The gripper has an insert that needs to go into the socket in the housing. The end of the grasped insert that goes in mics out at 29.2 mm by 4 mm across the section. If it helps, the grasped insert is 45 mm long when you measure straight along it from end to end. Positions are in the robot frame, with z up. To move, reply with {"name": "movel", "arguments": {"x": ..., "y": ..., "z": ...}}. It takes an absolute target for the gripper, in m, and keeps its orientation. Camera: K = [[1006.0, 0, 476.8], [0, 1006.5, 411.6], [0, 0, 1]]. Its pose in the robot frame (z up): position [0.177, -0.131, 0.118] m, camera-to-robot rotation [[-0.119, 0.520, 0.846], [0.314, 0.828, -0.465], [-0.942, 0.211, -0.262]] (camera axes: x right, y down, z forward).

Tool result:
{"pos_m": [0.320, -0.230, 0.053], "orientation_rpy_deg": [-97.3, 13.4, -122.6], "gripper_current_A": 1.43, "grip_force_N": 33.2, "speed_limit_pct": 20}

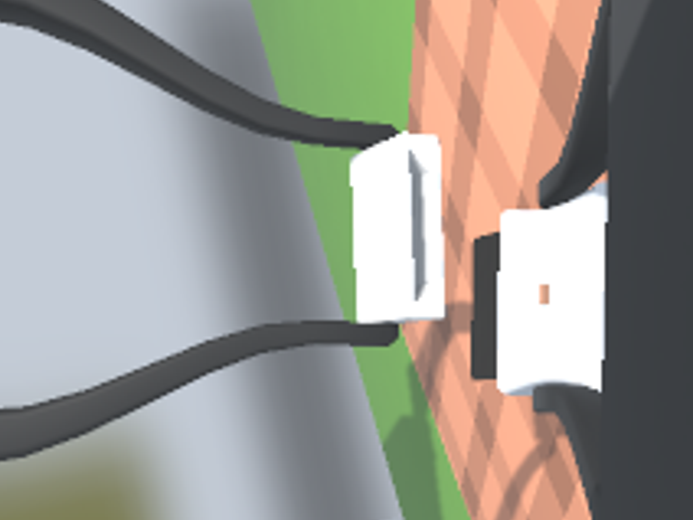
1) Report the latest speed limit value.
20%
